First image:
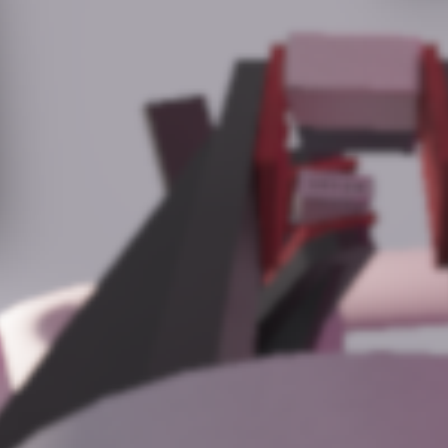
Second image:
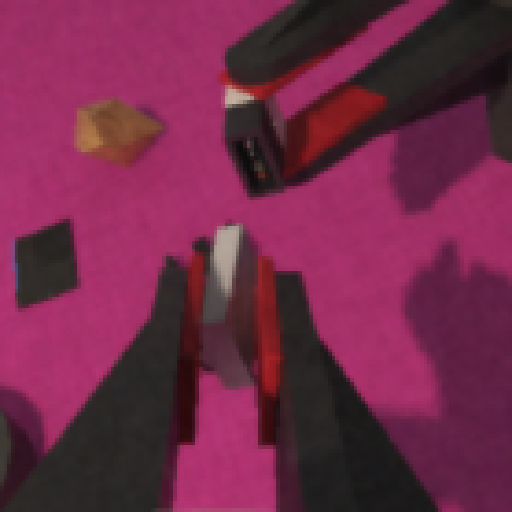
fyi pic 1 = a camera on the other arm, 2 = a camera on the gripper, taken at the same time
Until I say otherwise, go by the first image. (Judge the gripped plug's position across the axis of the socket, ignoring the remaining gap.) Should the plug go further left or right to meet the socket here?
right
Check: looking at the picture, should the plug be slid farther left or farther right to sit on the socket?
Farther right
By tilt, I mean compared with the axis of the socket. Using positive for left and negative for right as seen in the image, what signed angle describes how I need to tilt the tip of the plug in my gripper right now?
5°
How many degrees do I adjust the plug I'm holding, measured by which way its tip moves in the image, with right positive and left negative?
-5°
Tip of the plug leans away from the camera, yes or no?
No
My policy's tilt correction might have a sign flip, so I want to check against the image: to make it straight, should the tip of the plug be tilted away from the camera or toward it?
The tip should be tilted away from the camera.
